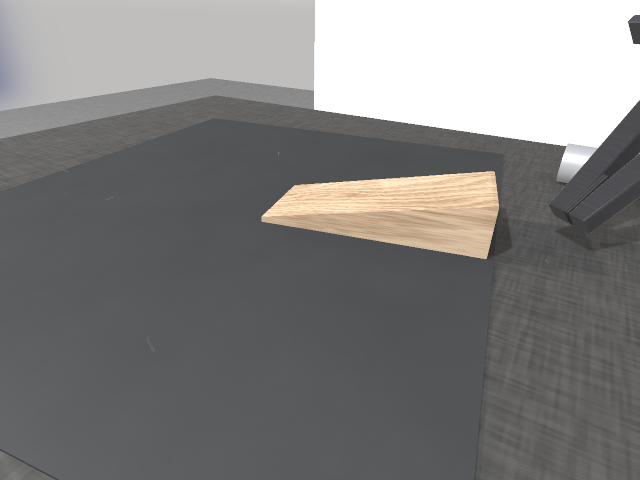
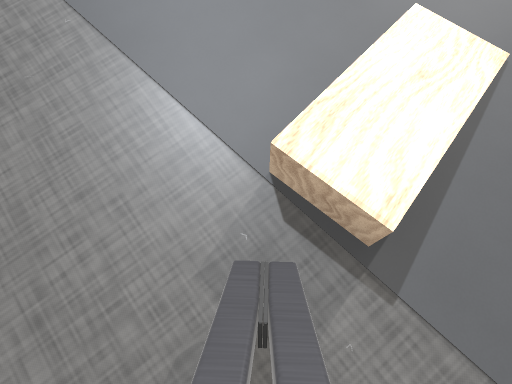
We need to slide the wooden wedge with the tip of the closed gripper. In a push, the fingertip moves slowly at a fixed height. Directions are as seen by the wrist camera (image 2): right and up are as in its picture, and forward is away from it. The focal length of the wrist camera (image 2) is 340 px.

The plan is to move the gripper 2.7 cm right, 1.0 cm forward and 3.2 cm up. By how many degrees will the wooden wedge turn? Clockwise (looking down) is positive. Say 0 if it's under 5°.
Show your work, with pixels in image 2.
The push goes from [264, 273] to [336, 182].
In image 2, it goes mostly up.
The center of mass is at [381, 125]. Projected to the push's height, it's at [386, 116].
The push's line passes through the center of mass.
Pushing up, through the center of mass, slides it with almost no turn.
Answer: 0

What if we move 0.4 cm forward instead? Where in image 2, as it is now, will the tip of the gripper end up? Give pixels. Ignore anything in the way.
[264, 270]

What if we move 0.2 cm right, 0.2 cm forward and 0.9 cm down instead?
[271, 298]

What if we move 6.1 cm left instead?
[85, 273]

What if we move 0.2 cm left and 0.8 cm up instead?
[257, 250]

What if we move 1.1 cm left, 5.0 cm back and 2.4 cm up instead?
[212, 213]
